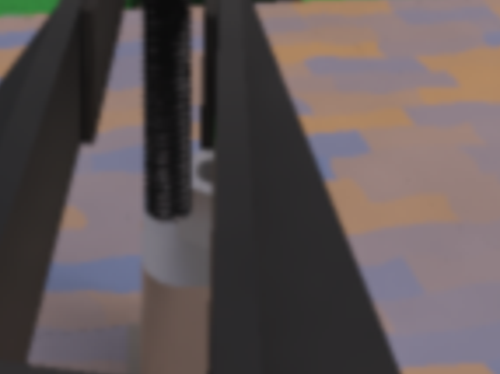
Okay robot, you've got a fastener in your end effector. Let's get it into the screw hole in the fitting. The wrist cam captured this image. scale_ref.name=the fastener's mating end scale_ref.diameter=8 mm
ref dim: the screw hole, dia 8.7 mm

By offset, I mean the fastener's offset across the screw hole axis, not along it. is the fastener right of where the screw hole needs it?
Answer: no

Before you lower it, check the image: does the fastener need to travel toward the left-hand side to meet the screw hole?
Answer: No

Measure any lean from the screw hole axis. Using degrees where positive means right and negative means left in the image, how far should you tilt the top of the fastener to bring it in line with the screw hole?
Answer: 2°

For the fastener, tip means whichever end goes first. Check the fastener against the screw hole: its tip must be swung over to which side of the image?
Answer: Left

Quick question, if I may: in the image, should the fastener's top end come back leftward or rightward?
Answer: It should come back 2° rightward.

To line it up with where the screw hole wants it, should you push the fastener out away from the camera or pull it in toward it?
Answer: Push out
